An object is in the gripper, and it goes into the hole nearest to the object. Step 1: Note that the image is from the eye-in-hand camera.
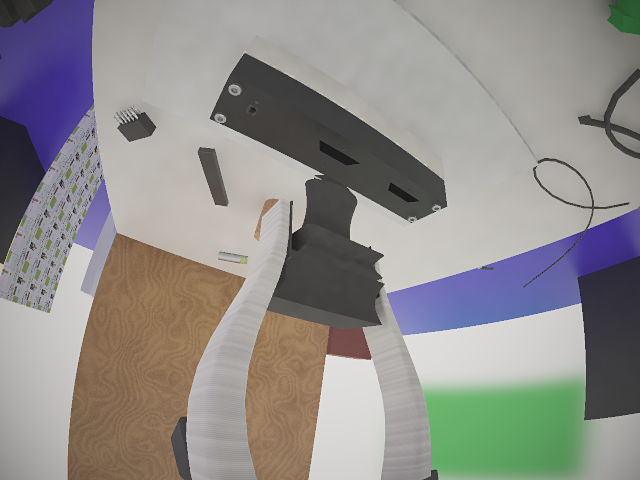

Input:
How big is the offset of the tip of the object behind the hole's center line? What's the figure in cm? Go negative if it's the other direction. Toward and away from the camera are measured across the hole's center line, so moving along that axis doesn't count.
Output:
0.01

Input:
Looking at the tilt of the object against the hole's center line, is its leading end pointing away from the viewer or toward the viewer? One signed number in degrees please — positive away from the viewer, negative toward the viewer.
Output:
0

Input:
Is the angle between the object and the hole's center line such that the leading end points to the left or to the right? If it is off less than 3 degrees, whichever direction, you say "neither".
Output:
neither
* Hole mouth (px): [336, 155]
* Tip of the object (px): [333, 181]
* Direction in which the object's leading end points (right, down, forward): [0.13, -0.89, 0.43]
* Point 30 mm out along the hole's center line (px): [330, 199]
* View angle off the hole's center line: 47 degrees
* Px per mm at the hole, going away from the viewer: 1.2
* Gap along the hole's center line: 1.84 cm
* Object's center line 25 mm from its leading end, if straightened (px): [328, 223]
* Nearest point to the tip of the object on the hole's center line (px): [333, 181]
